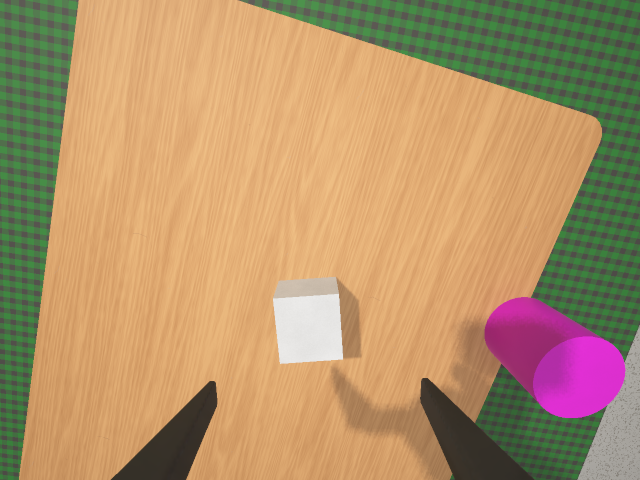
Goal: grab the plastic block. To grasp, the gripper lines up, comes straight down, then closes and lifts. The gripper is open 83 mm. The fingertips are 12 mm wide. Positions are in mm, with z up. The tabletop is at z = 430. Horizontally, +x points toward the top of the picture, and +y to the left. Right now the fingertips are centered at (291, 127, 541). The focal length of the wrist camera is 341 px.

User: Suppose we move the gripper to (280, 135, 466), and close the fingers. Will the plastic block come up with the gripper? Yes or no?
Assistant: No

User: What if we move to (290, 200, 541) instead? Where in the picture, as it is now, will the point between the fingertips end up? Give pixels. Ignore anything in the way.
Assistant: (138, 395)

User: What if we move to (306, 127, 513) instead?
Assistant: (318, 326)

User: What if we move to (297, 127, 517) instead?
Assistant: (318, 347)

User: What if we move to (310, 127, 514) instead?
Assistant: (318, 318)

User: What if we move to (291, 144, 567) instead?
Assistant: (267, 442)

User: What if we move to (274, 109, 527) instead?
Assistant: (356, 403)

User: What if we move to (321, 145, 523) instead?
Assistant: (276, 305)

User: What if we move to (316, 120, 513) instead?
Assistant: (333, 305)
